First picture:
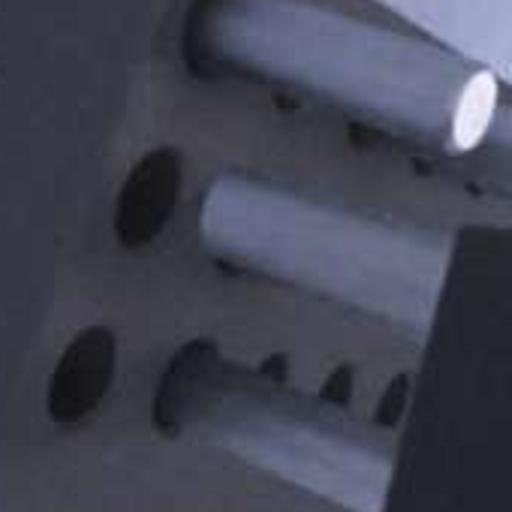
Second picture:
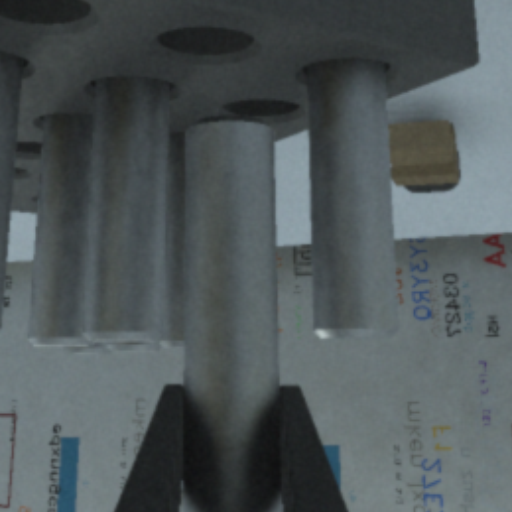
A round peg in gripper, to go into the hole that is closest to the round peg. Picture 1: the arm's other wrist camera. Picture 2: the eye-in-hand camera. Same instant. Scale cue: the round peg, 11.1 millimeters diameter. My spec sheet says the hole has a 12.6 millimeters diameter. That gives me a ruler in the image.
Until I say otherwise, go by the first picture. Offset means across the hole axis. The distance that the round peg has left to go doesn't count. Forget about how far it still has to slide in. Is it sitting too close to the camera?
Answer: Yes

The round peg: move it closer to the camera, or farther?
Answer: Farther

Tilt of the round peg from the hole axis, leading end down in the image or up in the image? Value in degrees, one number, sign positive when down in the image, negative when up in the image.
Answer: 1
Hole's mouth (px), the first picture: (154, 201)
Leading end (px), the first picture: (221, 208)
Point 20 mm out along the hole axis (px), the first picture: (290, 254)
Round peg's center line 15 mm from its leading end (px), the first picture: (329, 246)
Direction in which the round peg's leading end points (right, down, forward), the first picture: [-0.88, -0.29, 0.37]
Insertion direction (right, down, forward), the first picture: [-0.87, -0.31, 0.39]
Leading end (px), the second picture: (229, 124)
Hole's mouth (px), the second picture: (205, 47)
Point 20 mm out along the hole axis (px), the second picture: (203, 199)
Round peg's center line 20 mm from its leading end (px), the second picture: (230, 288)
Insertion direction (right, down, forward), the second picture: [0.00, -0.95, 0.33]
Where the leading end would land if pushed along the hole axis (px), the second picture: (230, 44)
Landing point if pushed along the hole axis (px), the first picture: (149, 180)
